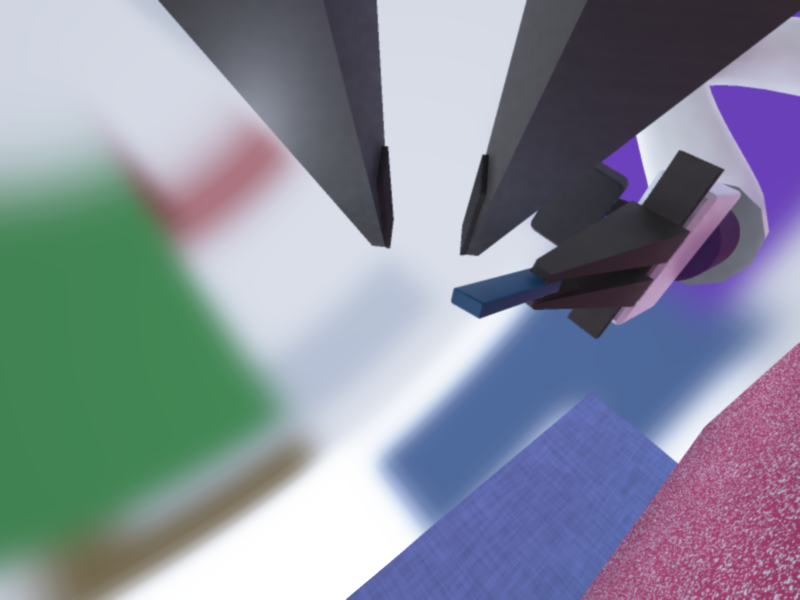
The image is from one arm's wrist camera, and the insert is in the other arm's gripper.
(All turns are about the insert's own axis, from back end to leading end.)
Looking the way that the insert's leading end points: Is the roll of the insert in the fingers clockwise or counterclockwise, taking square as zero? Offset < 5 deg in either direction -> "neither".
Clockwise
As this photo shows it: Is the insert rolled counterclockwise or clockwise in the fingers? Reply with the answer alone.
Counterclockwise
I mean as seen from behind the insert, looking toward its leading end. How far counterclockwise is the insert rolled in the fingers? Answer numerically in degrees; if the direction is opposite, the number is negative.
-12
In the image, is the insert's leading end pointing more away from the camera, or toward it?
Toward
